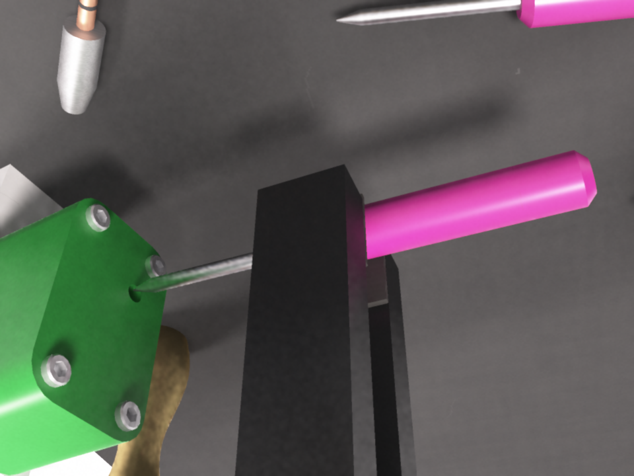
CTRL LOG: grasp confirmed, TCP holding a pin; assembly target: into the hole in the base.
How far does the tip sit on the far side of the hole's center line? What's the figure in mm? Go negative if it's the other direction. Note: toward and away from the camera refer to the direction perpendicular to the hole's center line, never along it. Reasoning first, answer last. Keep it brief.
Tip at x=133, y=290, hole at x=134, y=293
Gap along the axis ≈ 0.2 mm
Pushed straight in, it lands at x=133, y=290
Its miss has a component of 0.5 px to the near side
Scale that way ≈ 2.78 px/mm
Offset = 0.5 / 2.78 = 0.2 mm
=> -0.2

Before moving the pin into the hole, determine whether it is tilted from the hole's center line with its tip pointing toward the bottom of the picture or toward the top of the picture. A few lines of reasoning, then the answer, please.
Tip at x=133, y=290
50 mm back along its center line: x=347, y=236
If it were straight, that would be at x=331, y=212
The difference has a component of 28.8 px toward the bottom of the picture
At about 5.05 px/mm, that's 28.8 / 5.05 = 5.7 mm
Its rear end leans asin(5.7 / 50) = 7° that way, so its tip points toward the top of the picture
=> Up

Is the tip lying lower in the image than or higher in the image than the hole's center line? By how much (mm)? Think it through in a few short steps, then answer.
Tip at x=133, y=290, hole at x=134, y=293
Gap along the axis ≈ 0.2 mm
Pushed straight in, it lands at x=133, y=290
Its miss has a component of 3.7 px toward the top of the picture
Scale that way ≈ 4.54 px/mm
Offset = 3.7 / 4.54 = 0.8 mm
=> Higher, 0.8 mm
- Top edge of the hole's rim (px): x=131, y=284
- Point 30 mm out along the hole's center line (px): x=247, y=249
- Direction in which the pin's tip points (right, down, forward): [-0.93, 0.23, 0.28]
